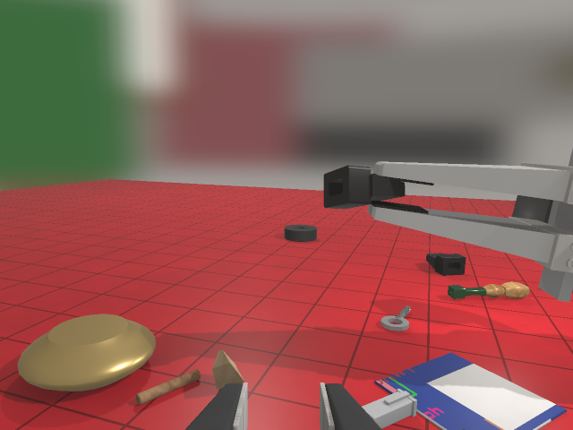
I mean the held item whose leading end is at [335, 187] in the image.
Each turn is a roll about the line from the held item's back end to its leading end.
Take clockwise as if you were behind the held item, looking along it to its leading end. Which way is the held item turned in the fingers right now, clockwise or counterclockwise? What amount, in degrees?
clockwise, 17°
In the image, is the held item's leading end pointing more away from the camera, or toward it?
toward
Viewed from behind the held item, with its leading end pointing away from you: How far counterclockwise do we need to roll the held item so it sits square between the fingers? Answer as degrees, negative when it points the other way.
+17
